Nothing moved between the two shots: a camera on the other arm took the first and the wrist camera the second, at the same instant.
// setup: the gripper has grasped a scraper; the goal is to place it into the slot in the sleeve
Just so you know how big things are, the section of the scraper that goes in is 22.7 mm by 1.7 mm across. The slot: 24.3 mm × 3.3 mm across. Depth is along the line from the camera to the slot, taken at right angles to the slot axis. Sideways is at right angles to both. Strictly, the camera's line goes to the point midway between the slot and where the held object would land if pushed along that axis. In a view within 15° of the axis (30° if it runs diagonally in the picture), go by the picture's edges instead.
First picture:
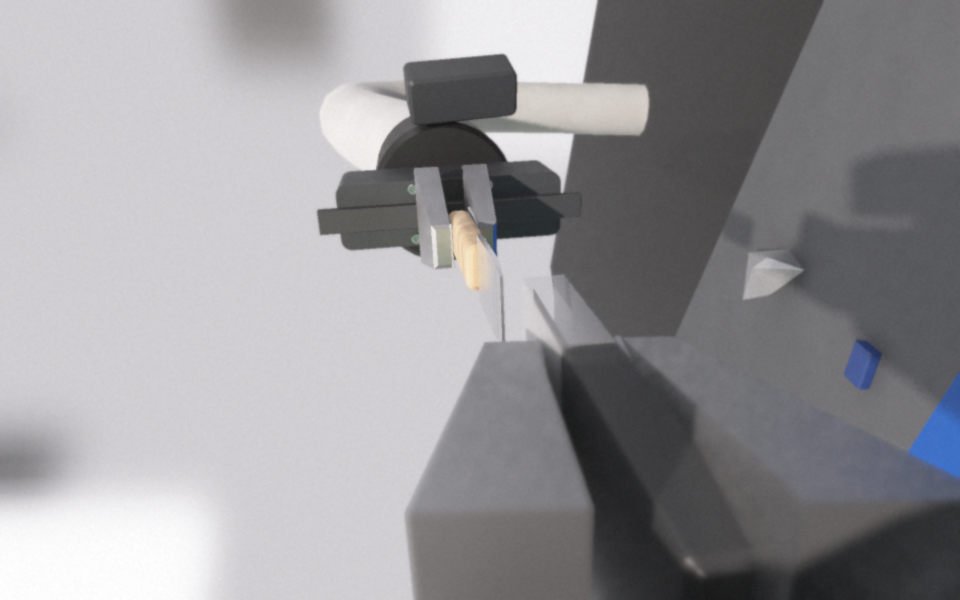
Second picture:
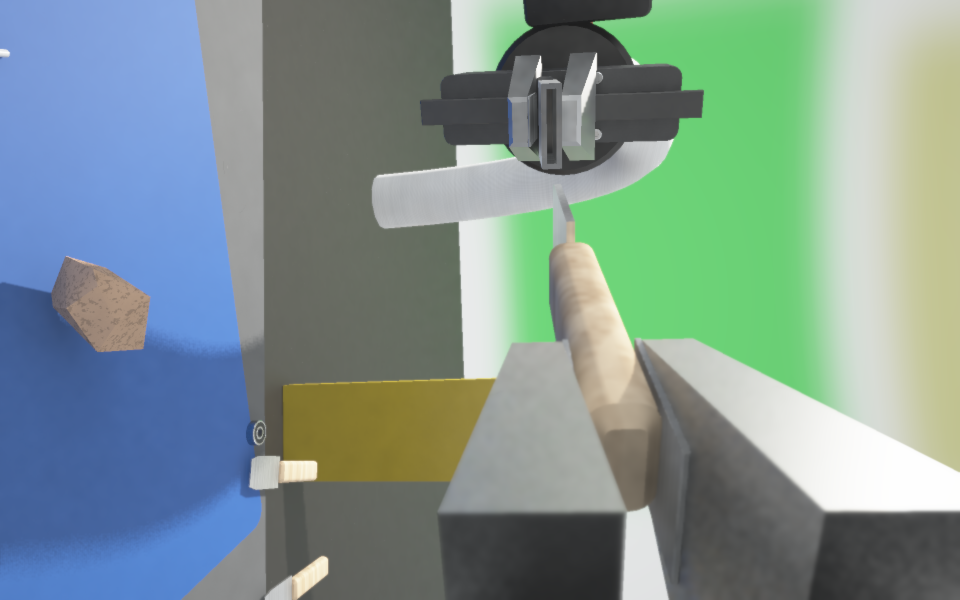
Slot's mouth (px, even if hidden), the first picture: (543, 357)
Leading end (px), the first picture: (502, 309)
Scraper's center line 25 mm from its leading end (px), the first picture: (487, 281)
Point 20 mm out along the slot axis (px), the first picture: (520, 310)
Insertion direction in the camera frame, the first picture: [0.14, 0.37, -0.92]
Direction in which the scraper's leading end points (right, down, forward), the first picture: [0.15, 0.33, -0.93]
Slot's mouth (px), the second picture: (551, 127)
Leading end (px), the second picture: (554, 220)
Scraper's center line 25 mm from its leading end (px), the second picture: (563, 253)
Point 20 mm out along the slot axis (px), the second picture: (555, 134)
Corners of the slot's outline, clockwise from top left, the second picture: (546, 89), (556, 88), (556, 163), (547, 164)
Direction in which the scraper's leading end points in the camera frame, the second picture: [0.02, -0.41, 0.91]
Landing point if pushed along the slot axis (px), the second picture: (543, 176)
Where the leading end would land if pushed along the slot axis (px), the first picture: (559, 440)
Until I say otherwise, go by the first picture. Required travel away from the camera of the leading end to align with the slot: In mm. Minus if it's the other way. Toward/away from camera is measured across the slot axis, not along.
-16.3
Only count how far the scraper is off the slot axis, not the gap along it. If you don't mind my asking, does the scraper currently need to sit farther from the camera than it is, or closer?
closer
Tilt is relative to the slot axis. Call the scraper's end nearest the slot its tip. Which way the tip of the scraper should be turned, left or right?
It should be turned to the left.
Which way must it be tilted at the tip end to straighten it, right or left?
left
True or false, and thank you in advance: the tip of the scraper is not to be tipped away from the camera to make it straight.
False
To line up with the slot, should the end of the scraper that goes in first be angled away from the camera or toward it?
away
